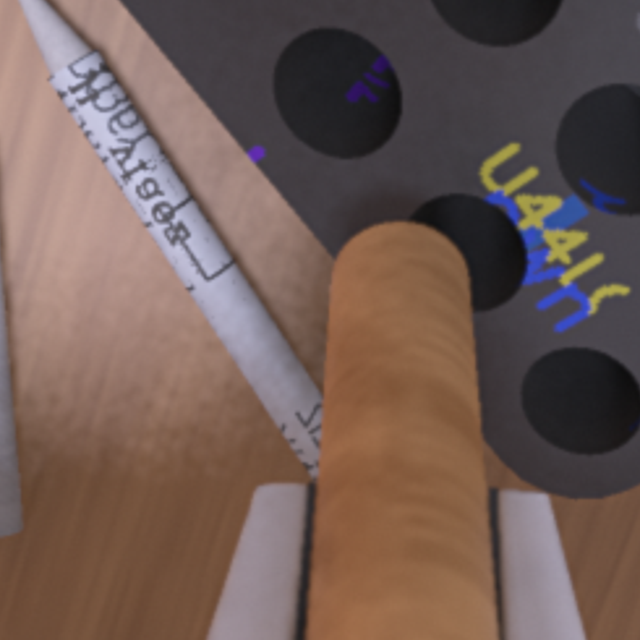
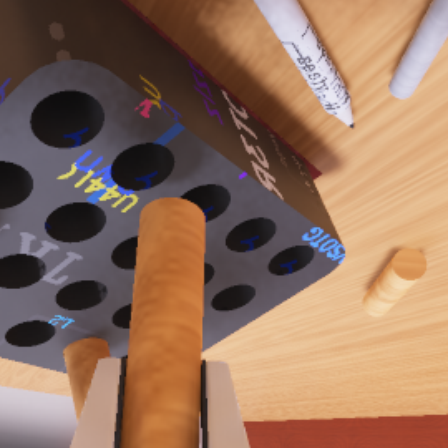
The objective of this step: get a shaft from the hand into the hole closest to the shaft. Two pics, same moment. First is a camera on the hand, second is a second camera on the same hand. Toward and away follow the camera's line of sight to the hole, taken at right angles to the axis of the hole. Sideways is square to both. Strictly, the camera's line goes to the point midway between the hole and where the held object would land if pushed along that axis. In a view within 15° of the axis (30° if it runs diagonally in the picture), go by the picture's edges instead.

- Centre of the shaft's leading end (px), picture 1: (400, 283)
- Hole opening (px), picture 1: (464, 254)
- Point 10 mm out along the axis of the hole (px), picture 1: (442, 291)
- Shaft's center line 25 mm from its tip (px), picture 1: (401, 407)
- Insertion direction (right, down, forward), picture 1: [0.25, -0.53, 0.81]
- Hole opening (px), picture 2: (142, 167)
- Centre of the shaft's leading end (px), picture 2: (172, 219)
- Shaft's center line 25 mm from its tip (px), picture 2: (167, 308)
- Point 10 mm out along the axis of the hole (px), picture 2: (152, 198)
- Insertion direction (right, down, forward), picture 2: [-0.26, -0.85, 0.46]
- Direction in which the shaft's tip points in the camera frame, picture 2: [0.03, -0.86, 0.50]
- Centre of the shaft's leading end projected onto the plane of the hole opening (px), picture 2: (157, 173)
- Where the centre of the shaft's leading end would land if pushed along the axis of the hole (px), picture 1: (435, 228)
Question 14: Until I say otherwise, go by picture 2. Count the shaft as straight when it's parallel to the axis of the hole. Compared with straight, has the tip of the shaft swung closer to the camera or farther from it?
farther
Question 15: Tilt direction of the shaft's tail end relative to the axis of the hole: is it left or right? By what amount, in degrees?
16 deg left
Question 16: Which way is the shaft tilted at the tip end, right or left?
Right
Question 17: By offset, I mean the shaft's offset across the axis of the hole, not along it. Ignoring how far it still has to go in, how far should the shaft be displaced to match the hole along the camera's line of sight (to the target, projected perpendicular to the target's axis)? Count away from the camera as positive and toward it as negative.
-3.6 mm
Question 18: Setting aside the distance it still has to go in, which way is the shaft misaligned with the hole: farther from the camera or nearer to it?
Farther
